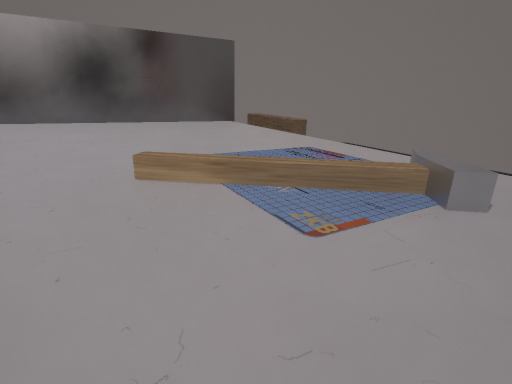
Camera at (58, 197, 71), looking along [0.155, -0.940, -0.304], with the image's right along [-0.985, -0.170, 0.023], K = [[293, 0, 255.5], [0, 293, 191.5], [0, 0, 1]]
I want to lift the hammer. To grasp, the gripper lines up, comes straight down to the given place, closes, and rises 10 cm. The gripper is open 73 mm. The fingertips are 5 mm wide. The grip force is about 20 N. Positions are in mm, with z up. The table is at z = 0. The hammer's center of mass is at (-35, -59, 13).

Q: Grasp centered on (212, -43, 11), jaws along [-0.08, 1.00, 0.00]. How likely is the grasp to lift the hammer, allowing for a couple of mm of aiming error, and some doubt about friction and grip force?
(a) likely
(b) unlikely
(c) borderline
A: b
